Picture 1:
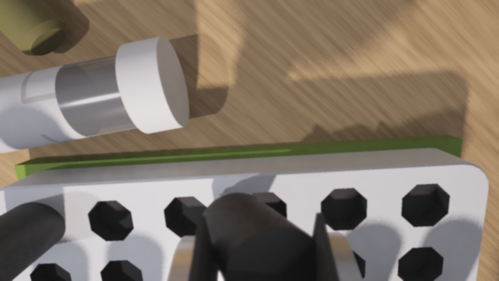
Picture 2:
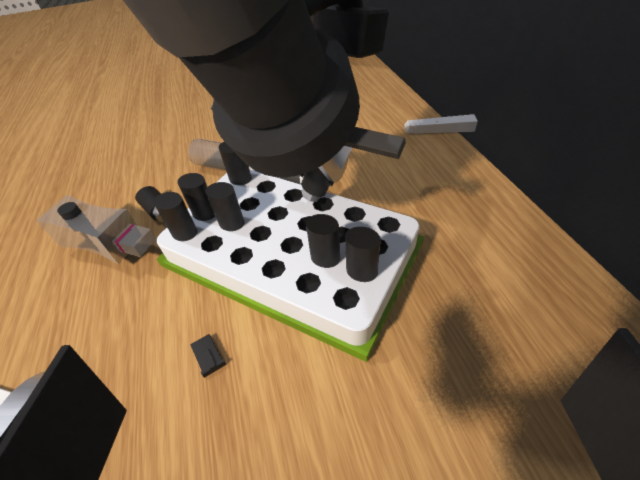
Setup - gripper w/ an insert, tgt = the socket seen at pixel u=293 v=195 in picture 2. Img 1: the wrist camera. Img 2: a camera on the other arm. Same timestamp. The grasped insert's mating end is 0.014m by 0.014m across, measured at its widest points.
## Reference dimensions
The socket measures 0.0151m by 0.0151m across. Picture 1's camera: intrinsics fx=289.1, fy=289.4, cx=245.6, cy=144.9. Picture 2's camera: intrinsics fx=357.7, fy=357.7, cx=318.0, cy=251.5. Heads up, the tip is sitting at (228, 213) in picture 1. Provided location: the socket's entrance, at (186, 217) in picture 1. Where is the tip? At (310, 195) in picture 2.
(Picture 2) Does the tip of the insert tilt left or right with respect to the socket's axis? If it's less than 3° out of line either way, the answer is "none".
left
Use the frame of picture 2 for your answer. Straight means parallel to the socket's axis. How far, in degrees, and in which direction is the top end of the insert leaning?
21° to the right
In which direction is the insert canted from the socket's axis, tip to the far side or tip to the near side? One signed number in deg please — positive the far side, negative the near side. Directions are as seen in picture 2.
5
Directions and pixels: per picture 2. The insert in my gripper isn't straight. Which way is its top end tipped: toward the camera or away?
Toward the camera.
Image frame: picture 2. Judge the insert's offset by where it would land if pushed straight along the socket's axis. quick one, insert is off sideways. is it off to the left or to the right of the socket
to the right
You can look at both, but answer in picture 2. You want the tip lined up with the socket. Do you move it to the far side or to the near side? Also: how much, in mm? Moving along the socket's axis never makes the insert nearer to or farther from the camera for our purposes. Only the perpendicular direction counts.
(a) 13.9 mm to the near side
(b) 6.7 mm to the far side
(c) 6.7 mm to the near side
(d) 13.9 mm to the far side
b
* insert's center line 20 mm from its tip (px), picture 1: (247, 235)
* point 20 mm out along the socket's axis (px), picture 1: (169, 253)
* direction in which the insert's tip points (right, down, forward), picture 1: [-0.30, -0.06, 0.95]
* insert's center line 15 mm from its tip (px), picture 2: (316, 180)
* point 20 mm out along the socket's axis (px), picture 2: (290, 173)
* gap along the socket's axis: 3.0 mm
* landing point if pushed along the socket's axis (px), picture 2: (311, 198)
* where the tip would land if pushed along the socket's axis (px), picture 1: (229, 209)
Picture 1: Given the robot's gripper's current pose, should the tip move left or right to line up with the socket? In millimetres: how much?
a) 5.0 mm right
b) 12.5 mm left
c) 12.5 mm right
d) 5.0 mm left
b
